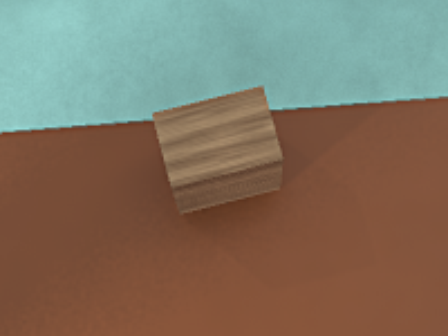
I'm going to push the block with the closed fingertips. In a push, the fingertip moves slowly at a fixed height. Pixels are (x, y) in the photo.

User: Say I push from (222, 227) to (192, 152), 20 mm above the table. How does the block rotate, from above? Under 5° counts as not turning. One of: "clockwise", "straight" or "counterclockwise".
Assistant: clockwise
